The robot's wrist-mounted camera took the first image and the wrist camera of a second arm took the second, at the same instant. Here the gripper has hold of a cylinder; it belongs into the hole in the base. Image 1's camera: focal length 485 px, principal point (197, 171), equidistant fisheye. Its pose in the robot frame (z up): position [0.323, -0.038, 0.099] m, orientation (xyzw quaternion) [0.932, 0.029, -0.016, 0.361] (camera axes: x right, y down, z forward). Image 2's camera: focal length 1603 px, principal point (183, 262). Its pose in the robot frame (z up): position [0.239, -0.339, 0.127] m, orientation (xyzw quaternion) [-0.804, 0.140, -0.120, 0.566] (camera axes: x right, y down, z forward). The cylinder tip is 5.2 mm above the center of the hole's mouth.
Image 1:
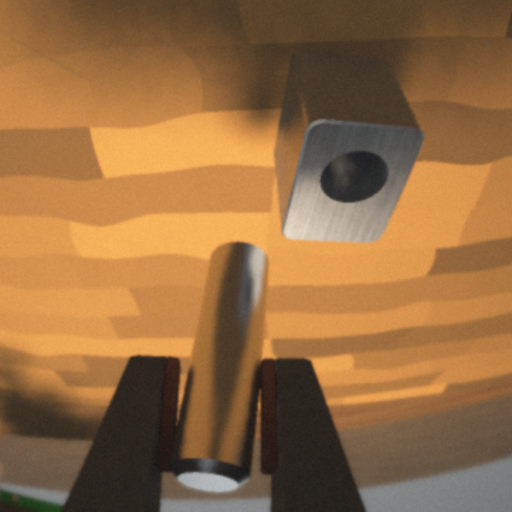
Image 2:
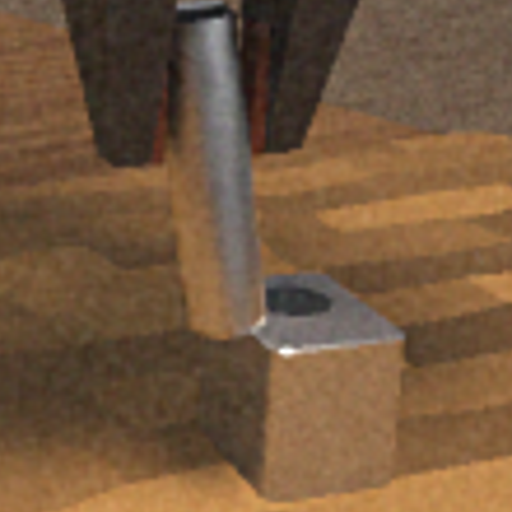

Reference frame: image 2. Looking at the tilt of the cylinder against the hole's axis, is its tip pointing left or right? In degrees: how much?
Right, 8°
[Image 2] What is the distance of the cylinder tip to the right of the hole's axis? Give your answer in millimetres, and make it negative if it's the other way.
-11
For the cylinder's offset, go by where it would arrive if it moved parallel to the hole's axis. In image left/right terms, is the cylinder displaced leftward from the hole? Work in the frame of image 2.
Yes
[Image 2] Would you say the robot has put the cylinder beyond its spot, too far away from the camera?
No
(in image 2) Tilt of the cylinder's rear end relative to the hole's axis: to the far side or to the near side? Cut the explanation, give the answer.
Far side
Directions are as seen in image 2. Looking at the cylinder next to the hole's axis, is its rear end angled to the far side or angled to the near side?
Far side
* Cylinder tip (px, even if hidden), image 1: (240, 257)
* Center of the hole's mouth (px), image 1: (354, 178)
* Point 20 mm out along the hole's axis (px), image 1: (374, 255)
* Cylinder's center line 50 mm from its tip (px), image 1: (208, 476)
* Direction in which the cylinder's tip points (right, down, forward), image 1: [0.15, -0.57, 0.81]
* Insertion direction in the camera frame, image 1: [0.05, -0.67, 0.74]
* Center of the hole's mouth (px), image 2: (292, 301)
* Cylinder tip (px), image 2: (227, 329)
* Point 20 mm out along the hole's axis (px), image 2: (299, 191)
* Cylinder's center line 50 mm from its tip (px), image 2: (193, 12)
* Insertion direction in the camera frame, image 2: [-0.03, 0.94, 0.33]
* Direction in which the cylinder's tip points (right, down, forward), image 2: [0.11, 0.96, 0.27]
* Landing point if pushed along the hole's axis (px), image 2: (225, 359)
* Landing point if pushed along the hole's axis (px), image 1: (239, 239)
